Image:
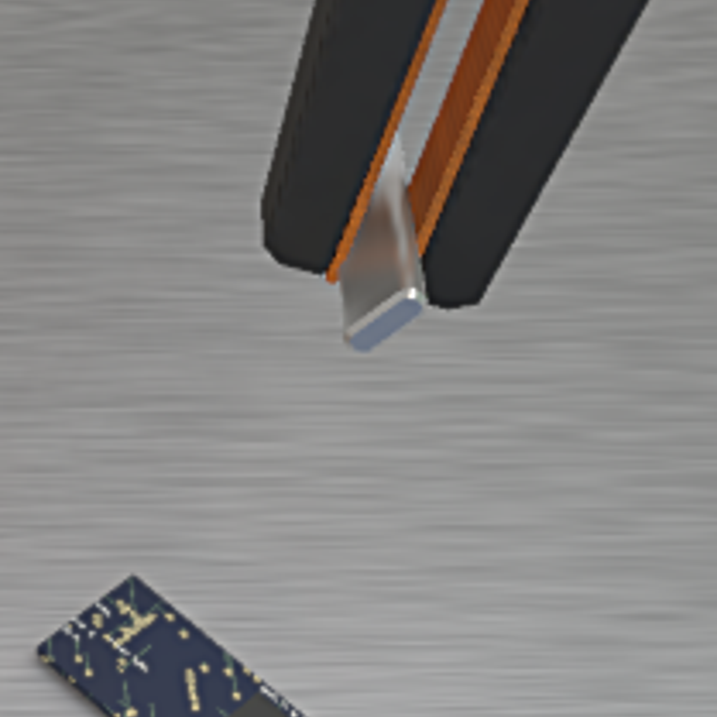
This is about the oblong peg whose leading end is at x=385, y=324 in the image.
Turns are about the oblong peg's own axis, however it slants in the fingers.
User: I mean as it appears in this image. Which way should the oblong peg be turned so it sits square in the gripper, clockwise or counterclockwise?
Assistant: counterclockwise

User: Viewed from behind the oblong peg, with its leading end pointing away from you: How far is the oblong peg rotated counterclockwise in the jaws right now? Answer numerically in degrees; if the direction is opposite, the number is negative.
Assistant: 30
